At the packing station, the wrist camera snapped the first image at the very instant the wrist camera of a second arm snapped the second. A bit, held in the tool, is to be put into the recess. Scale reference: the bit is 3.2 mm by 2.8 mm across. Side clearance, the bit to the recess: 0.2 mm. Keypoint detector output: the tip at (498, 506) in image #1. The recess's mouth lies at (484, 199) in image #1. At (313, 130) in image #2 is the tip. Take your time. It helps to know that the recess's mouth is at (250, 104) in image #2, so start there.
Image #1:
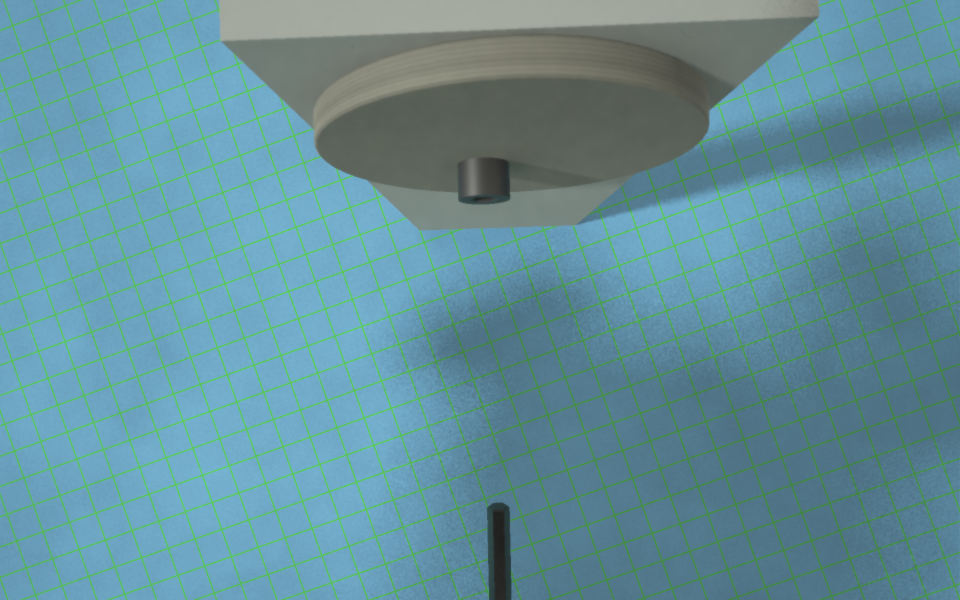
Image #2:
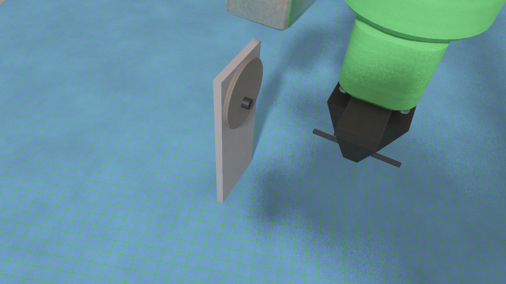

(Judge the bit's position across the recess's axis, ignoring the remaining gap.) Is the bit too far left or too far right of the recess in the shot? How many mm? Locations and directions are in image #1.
Right, 0.7 mm
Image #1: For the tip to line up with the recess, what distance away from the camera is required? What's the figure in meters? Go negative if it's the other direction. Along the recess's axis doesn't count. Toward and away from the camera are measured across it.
-0.0019
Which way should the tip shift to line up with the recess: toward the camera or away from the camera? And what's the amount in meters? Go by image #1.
0.0019 m toward
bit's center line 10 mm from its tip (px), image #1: (499, 576)
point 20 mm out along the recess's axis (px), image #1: (488, 345)
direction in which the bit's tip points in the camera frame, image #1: [-0.02, -1.00, 0.00]
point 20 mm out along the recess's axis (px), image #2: (279, 115)
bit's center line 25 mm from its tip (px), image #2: (353, 146)
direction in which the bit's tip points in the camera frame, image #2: [-0.88, -0.38, 0.28]
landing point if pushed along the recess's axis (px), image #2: (250, 106)
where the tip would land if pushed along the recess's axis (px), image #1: (489, 202)
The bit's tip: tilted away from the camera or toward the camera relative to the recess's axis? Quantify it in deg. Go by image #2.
0 deg
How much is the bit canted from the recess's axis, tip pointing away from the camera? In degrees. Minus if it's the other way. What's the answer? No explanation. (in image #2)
0
